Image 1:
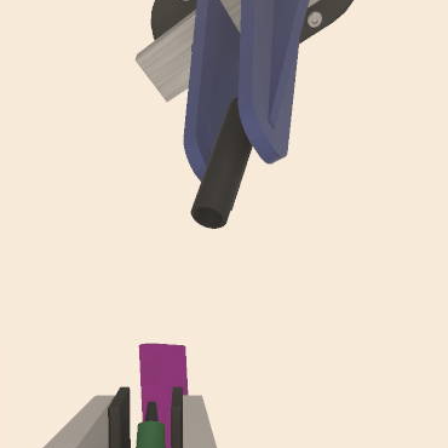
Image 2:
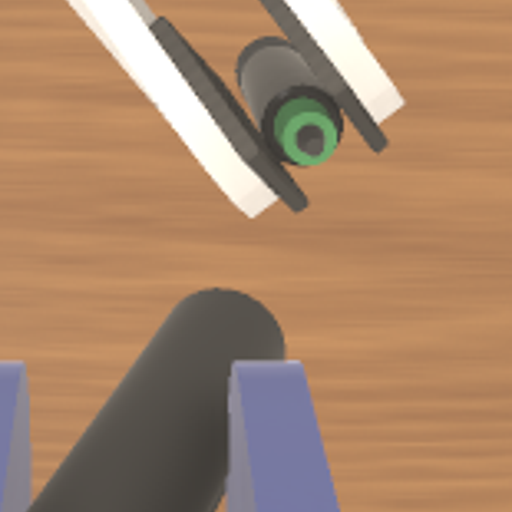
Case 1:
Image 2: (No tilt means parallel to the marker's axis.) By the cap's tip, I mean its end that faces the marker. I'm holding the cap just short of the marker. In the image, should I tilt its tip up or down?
Down

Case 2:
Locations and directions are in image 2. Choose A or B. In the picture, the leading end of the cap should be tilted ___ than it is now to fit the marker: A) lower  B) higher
A

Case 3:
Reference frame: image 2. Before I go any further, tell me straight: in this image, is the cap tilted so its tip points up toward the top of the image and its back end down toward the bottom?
Yes

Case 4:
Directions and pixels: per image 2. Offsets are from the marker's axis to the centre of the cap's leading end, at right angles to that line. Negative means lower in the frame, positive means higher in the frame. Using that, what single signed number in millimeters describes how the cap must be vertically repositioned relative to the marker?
+6.2 mm

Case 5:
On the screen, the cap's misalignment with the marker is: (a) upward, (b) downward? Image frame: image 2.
(b) downward

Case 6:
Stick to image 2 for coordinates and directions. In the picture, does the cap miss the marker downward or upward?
It misses downward in the picture.

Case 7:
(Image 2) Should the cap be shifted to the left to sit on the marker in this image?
No

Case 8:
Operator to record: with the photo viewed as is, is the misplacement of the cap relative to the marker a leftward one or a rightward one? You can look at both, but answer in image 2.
Leftward

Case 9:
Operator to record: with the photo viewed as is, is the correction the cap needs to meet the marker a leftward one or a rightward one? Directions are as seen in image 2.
Rightward

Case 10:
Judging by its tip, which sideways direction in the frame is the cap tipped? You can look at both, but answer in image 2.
Right
